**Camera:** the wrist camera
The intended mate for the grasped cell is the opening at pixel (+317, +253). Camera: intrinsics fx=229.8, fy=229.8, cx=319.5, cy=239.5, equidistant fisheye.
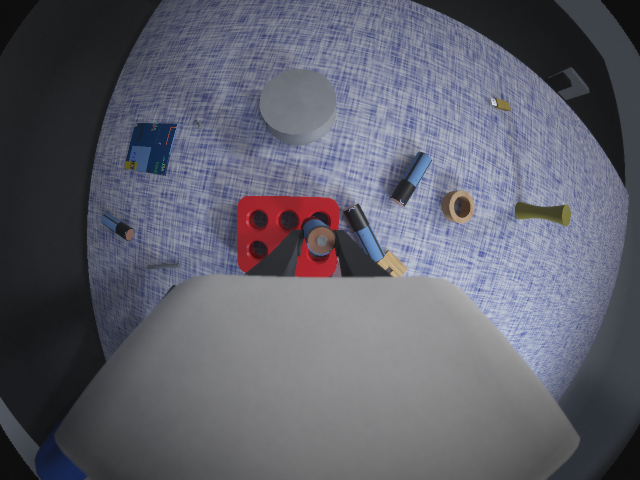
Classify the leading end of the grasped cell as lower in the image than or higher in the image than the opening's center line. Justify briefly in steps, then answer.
Tip at (311, 227), opening at (317, 253)
Gap along the axis ≈ 17.7 mm
Pushed straight in, it lands at (312, 225)
Its miss has a component of 27.8 px toward the top of the picture
Scale that way ≈ 0.92 px/mm
Offset = 27.8 / 0.92 = 30.2 mm
Answer: Higher

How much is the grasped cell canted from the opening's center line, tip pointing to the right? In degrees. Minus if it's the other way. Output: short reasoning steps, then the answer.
Tip at (311, 227)
50 mm back along its center line: (317, 235)
If it were straight, that would be at (309, 233)
The difference has a component of 8.3 px to the right
At about 1.3 px/mm, that's 8.3 / 1.3 = 6.4 mm
Its back end leans asin(6.4 / 50) = 7° that way, so its tip points to the left
Answer: -7
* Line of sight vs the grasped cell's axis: 10 deg
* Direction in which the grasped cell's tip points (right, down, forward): [-0.13, -0.19, 0.97]
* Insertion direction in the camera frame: [-0.01, -0.16, 0.99]
